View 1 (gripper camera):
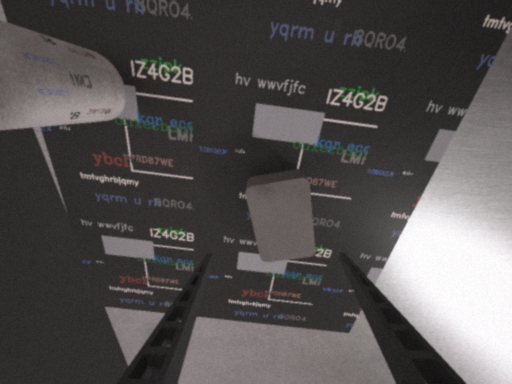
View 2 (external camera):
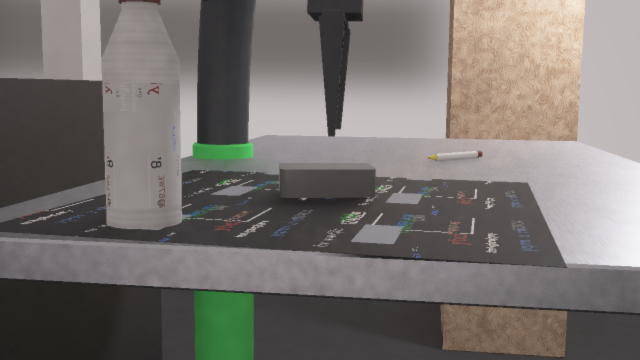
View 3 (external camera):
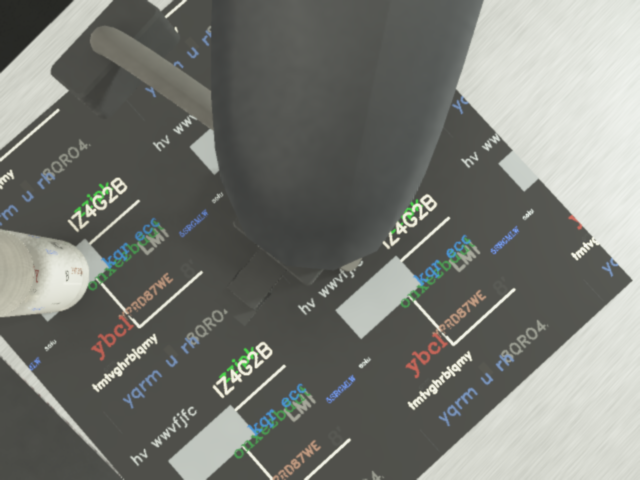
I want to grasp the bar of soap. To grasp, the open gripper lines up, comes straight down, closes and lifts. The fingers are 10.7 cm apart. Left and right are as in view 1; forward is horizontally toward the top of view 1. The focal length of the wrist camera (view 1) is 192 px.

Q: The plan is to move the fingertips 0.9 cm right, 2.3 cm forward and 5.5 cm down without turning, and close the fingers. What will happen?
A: It's held firmly, and lifts cleanly.
